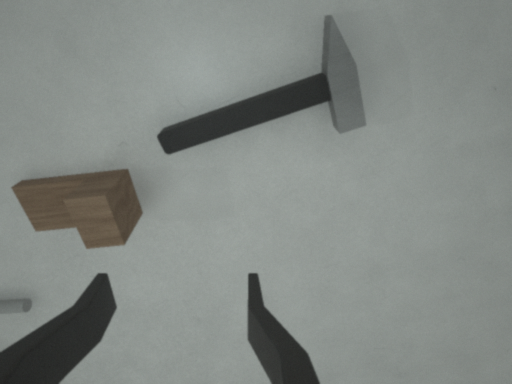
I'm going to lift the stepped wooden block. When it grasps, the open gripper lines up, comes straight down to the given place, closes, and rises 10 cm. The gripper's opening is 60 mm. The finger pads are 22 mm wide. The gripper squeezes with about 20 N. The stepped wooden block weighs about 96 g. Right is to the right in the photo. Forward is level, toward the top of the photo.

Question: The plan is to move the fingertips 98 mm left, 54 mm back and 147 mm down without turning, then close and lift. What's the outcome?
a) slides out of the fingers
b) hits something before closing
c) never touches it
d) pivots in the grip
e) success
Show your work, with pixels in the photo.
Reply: Open fingertips: [82, 216] and [146, 216]
Their height above the table: 31 mm
Way in: clear.
The fingers overlap it by 23 mm from their tips.
Width at the pads: 38 mm
Once gripped, the pads press on it about 5° from head-on.
Weight: about 96 g
Center of mass: [91, 205], 21 mm horizontally from the middle of where it's gripped
The pads can hold that.
Answer: e
